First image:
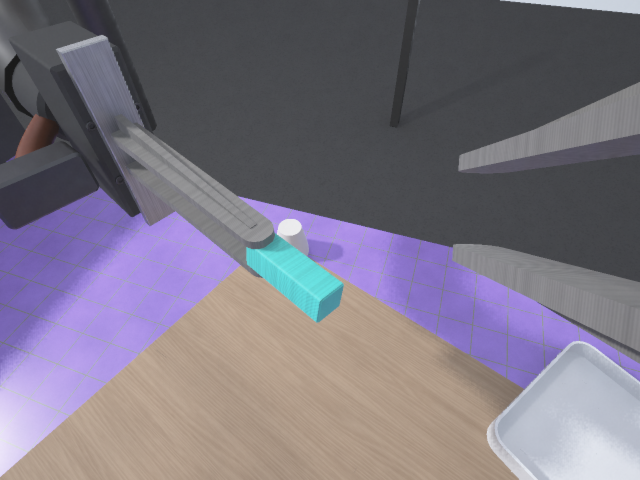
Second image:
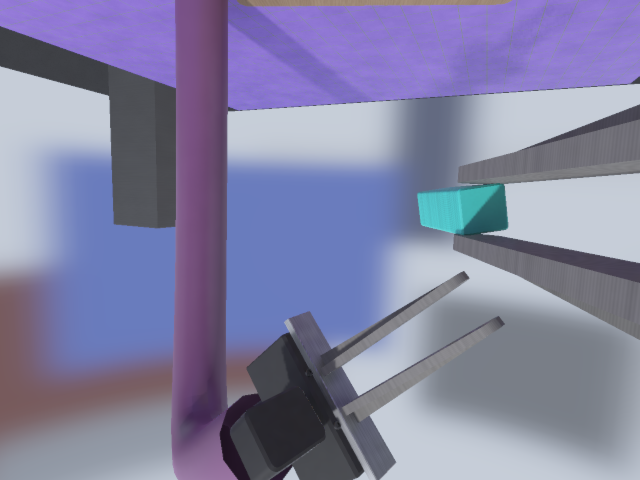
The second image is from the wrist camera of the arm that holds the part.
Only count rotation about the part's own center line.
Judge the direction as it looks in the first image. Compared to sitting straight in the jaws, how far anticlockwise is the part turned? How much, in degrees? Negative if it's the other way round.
-10
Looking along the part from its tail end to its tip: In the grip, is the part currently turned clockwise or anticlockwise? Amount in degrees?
10 deg anticlockwise
